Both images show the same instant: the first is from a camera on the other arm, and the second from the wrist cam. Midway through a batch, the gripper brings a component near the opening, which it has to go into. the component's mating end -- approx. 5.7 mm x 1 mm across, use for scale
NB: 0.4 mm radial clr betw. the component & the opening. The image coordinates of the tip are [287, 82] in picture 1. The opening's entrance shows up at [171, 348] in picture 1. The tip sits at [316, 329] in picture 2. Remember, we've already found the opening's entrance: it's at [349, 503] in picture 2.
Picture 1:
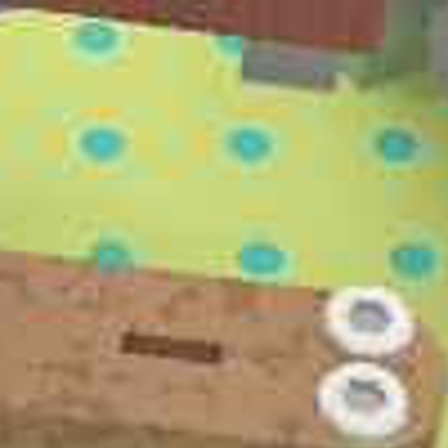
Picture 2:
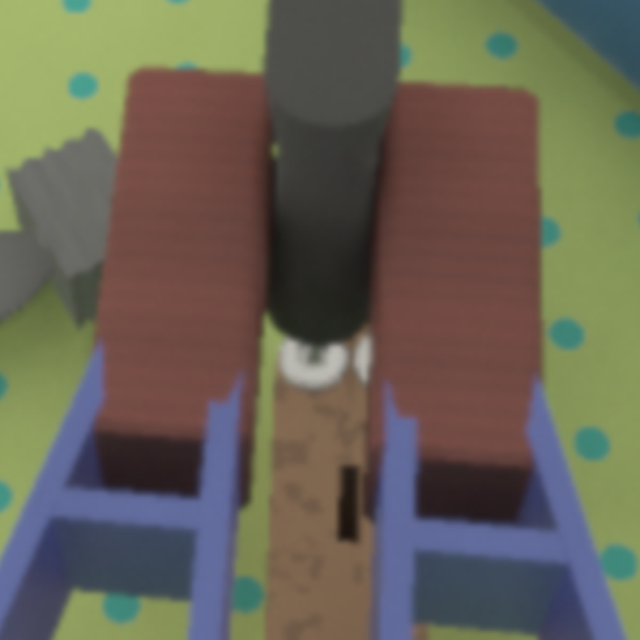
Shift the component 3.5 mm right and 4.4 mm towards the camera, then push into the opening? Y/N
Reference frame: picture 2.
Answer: Yes. It's already straight, so go ahead.
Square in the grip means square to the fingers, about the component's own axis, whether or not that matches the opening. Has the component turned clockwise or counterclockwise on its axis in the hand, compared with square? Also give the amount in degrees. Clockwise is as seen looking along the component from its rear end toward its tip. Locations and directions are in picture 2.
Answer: 0°
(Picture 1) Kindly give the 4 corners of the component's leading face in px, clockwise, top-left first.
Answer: [239, 69], [337, 82], [335, 94], [237, 81]
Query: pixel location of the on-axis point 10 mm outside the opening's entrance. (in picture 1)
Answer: [185, 250]
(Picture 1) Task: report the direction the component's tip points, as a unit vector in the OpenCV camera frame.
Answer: [0.04, 0.64, 0.77]
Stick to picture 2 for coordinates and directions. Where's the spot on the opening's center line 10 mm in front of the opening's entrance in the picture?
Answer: [354, 458]
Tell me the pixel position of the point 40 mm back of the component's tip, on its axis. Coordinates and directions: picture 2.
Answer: [334, 13]
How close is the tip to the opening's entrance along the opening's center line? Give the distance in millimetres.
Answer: 22.7 mm
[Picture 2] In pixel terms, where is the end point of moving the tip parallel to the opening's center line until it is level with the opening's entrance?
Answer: [309, 447]
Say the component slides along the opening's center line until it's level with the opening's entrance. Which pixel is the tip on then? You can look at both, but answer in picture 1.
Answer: [247, 317]
